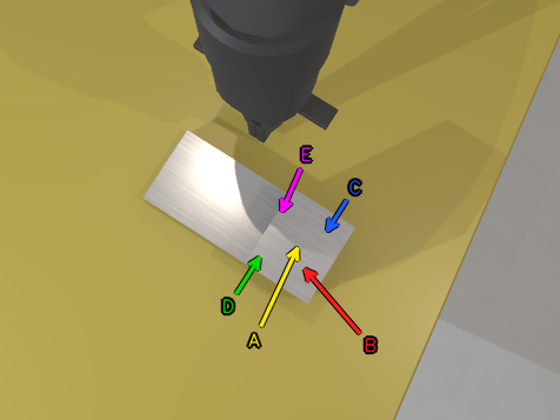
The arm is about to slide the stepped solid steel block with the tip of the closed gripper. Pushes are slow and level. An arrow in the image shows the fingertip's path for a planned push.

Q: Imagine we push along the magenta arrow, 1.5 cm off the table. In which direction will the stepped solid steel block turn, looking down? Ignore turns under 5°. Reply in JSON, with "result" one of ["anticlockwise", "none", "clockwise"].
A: {"result": "none"}
